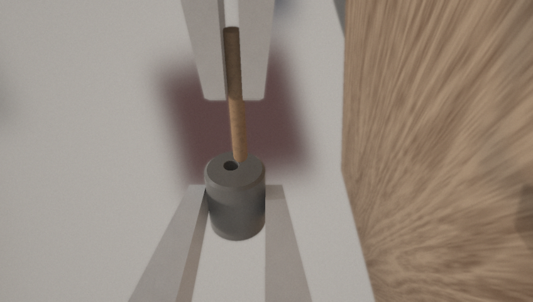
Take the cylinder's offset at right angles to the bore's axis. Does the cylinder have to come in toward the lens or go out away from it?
out
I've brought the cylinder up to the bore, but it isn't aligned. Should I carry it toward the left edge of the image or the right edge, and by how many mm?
The left edge, 4 mm
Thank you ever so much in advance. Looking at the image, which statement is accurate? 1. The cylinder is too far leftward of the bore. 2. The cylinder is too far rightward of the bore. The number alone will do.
2
